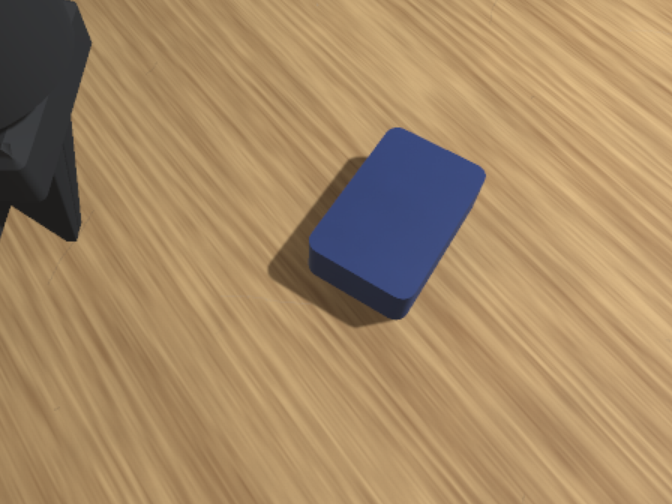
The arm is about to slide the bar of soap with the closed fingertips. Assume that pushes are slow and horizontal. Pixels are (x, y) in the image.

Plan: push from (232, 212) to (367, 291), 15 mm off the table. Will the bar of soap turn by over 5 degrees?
Yes
